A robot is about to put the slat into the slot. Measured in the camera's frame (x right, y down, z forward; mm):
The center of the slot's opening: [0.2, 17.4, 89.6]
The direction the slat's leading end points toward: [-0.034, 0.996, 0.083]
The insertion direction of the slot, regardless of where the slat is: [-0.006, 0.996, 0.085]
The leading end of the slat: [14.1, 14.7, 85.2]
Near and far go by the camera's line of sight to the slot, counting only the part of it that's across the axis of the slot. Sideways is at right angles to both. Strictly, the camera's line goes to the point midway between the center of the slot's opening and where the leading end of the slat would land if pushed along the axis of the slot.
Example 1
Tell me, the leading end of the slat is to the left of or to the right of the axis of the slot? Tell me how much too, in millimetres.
Right, 14 mm
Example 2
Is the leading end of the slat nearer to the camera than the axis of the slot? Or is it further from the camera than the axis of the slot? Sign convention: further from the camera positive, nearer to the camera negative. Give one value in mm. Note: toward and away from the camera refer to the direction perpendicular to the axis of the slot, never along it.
-3
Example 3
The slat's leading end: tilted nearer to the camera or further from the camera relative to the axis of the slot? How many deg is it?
0 deg
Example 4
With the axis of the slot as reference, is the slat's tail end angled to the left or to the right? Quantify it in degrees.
Right, 2 deg
